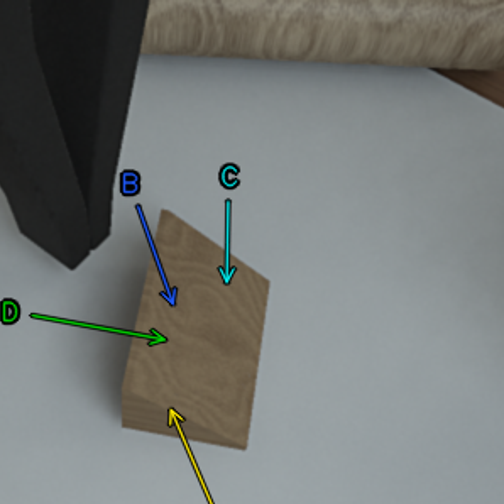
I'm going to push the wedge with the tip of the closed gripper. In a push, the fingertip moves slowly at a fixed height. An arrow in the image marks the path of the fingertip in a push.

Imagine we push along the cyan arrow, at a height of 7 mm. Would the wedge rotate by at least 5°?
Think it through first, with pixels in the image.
The push goes from [228, 201] to [226, 281].
In the image, it goes mostly down.
The center of mass is at [185, 335]. Projected to the push's height, it's at [184, 339].
The push's line passes right of the center of mass.
Pushing down, right of the center of mass, turns it clockwise.
Answer: Yes.
